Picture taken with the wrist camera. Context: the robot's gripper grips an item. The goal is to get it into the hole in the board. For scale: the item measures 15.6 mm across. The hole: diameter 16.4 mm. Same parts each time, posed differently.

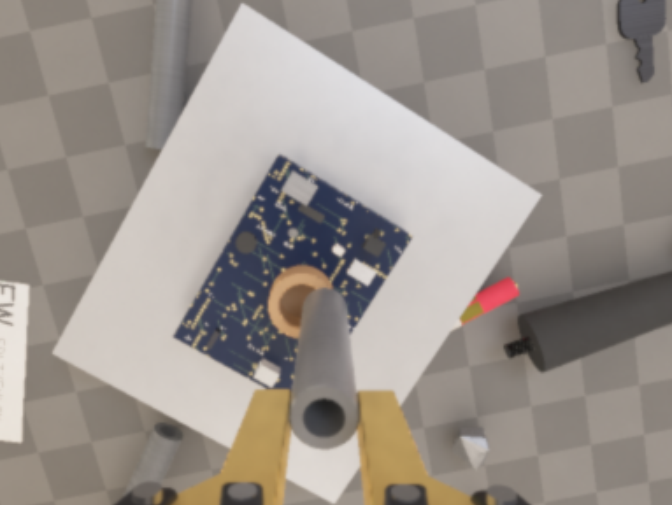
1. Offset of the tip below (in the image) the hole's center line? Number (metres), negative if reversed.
0.000
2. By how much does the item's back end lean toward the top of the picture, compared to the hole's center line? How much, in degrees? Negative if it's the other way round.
-1
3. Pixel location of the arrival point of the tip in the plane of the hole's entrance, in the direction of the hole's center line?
x=324, y=305

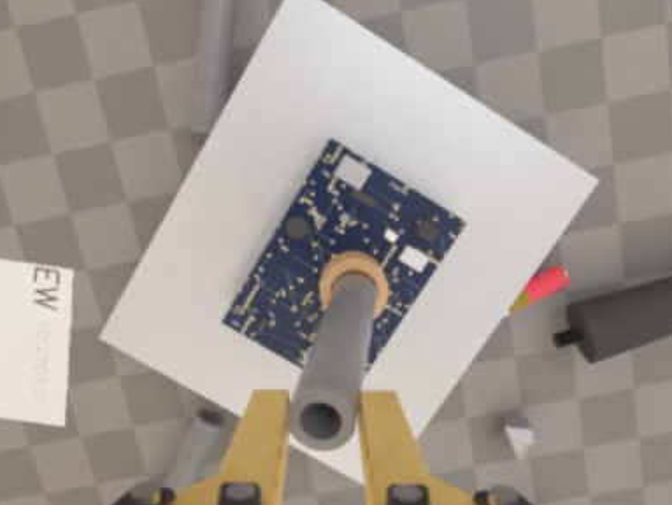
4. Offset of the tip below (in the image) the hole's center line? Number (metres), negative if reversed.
0.000
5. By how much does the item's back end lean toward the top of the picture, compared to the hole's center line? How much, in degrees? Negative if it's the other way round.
-4
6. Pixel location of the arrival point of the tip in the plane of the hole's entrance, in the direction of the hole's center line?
x=354, y=292

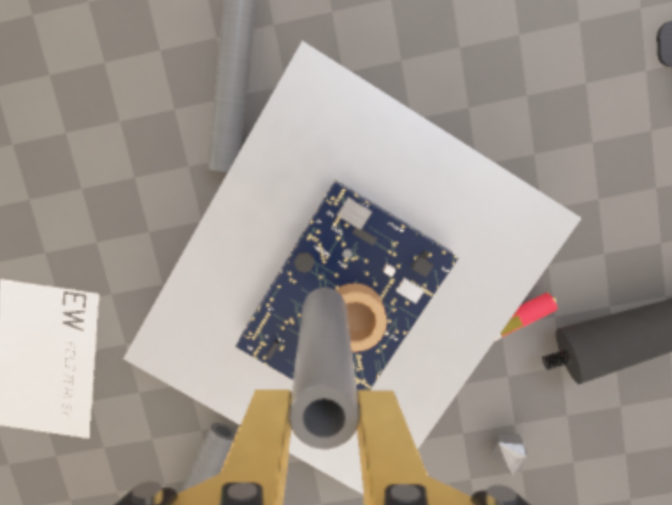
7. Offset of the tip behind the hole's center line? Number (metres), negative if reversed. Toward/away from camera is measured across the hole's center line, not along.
-0.012
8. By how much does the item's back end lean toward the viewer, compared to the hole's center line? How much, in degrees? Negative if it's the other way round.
-1
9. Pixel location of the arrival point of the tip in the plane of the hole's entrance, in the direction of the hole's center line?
x=325, y=293

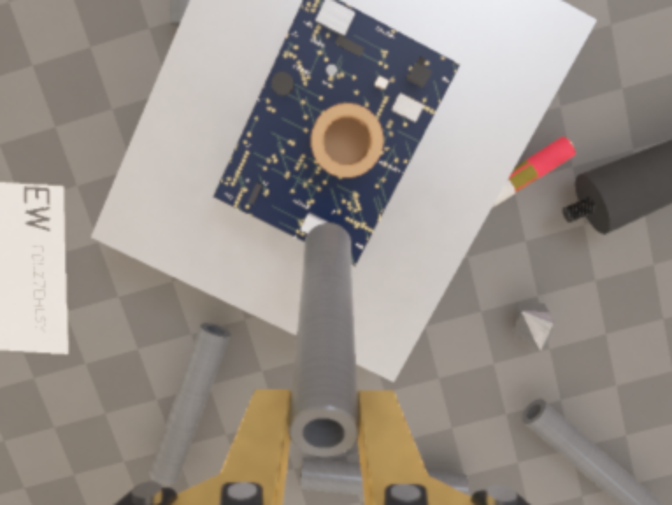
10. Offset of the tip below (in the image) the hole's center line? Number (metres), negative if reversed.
0.034
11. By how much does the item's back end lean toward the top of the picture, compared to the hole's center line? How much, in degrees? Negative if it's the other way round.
-20
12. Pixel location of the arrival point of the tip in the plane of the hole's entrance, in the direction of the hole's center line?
x=327, y=239

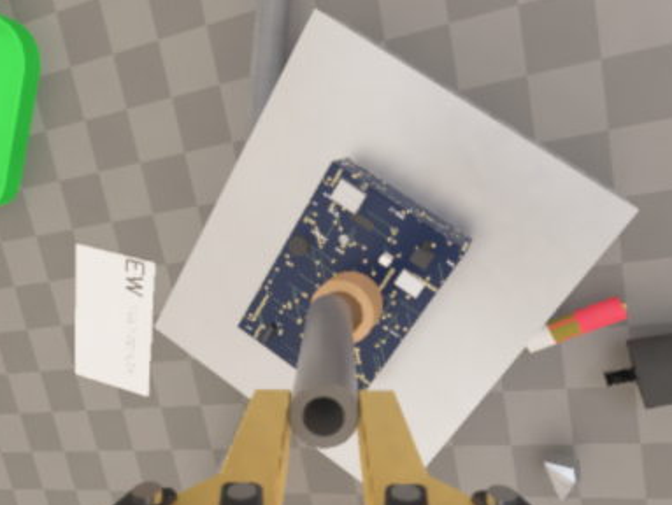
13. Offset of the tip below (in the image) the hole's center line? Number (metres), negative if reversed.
-0.002
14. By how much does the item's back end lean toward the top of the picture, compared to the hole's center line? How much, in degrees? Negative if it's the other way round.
4
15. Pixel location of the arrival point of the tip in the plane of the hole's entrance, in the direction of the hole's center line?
x=336, y=308

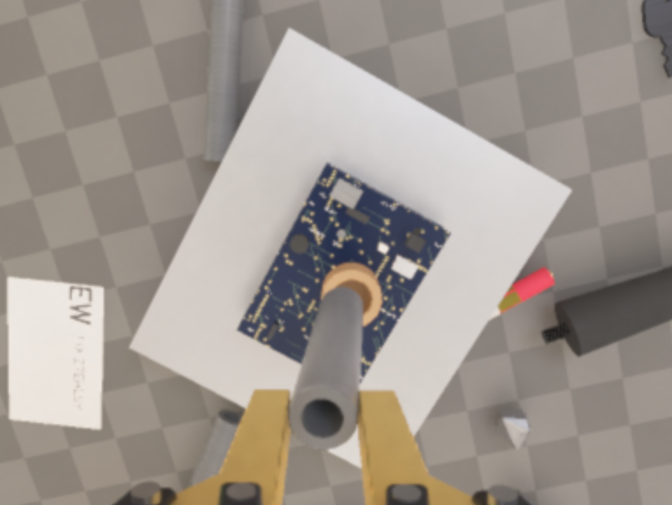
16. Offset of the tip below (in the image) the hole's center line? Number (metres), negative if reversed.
-0.005
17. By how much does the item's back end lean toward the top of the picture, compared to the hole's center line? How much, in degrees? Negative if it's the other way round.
-1
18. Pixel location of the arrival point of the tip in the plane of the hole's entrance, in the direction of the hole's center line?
x=341, y=288

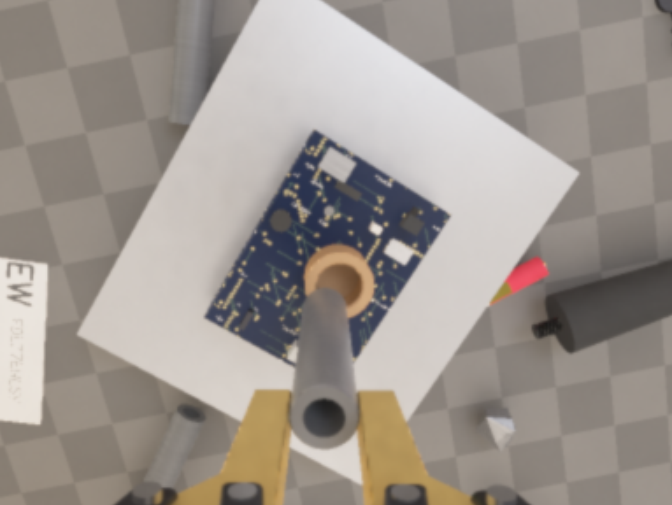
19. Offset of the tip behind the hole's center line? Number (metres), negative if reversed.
0.007
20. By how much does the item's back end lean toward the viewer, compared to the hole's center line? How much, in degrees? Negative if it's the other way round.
1
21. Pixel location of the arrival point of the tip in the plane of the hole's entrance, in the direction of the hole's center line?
x=324, y=307
